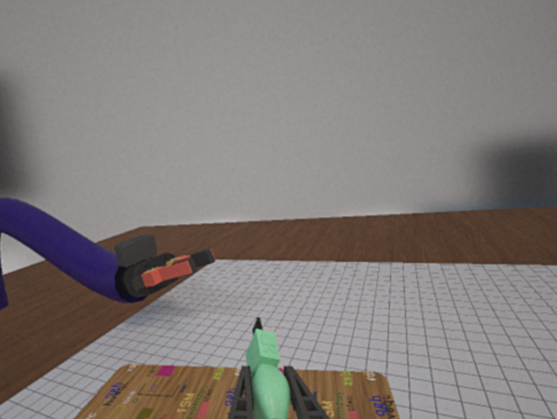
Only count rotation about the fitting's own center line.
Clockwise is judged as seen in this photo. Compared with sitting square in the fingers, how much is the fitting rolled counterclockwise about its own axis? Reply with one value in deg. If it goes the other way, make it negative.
-17

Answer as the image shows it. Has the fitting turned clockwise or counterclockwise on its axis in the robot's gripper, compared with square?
Clockwise
